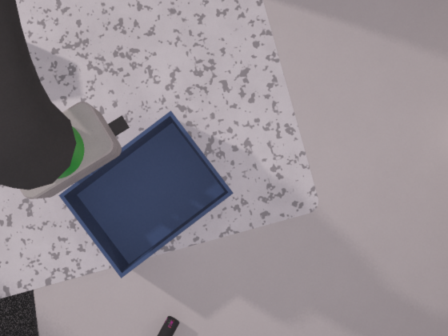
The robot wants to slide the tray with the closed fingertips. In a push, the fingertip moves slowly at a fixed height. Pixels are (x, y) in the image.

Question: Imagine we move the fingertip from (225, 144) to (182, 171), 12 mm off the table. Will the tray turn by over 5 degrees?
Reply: No.
